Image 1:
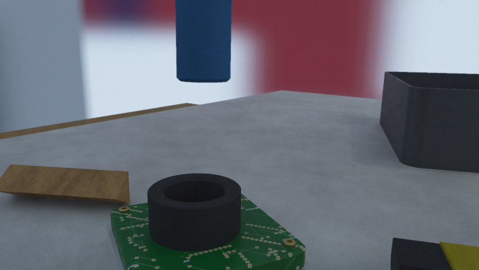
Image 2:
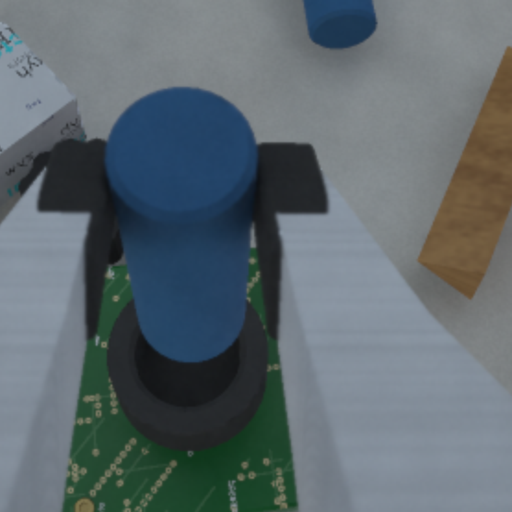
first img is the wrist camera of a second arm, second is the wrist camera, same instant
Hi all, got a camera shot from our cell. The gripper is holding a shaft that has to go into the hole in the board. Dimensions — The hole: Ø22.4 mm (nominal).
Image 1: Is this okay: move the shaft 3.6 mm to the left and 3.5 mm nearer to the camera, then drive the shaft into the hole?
Yes. It's already straight, so go ahead.
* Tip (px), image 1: [203, 81]
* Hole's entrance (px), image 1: [194, 188]
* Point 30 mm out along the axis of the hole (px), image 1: [193, 106]
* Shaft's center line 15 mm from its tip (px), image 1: [203, 36]
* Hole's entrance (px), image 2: [187, 351]
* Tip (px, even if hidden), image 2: [191, 310]
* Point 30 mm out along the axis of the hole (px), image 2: [179, 303]
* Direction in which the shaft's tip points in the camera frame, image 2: [-0.02, 0.50, 0.87]
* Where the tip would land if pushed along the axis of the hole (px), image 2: [199, 371]
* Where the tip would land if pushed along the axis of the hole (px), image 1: [204, 184]
